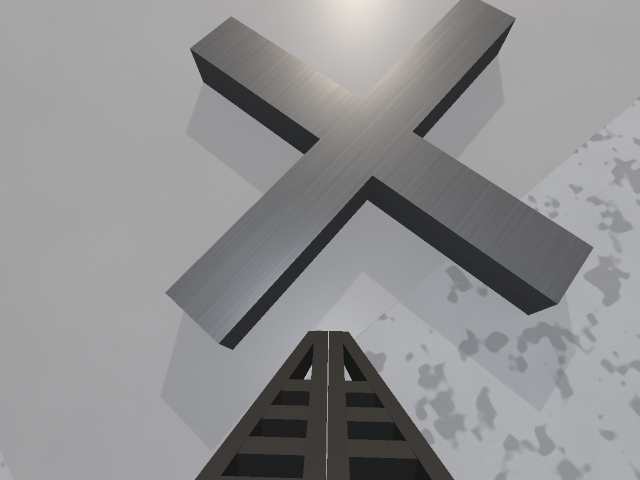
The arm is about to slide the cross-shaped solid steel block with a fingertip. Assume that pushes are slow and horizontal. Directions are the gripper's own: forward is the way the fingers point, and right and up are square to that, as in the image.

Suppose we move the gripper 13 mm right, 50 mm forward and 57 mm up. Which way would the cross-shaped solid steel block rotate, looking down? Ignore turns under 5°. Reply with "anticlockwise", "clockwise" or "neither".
neither

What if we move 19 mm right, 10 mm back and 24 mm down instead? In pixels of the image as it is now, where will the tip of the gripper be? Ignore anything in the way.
(404, 445)
